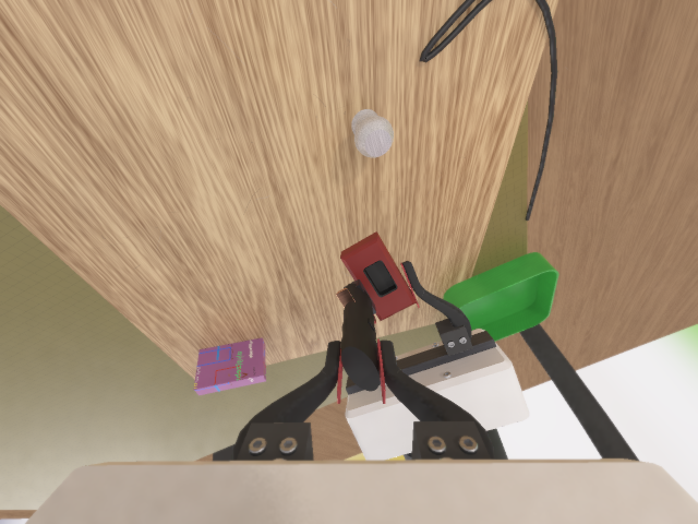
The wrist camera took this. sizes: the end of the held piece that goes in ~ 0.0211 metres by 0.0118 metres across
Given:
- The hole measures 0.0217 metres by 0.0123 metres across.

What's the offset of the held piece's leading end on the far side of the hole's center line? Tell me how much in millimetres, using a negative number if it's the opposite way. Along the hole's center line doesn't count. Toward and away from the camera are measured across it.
+6.2
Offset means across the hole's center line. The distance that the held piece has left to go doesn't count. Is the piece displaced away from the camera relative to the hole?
Yes
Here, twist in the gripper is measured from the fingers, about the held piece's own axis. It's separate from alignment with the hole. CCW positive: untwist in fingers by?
-28°
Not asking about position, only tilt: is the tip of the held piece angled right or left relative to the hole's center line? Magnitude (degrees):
0°
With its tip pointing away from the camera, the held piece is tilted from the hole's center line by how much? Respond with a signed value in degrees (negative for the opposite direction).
0
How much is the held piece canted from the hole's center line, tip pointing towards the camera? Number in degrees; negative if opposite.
0
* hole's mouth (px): (380, 279)
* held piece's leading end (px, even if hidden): (359, 296)
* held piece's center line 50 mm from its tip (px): (360, 342)
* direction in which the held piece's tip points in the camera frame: [0.01, -0.32, 0.95]
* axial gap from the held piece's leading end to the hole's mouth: 9.5 mm
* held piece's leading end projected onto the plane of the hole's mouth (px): (359, 290)
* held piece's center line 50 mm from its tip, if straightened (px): (360, 342)
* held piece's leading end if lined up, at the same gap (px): (381, 284)
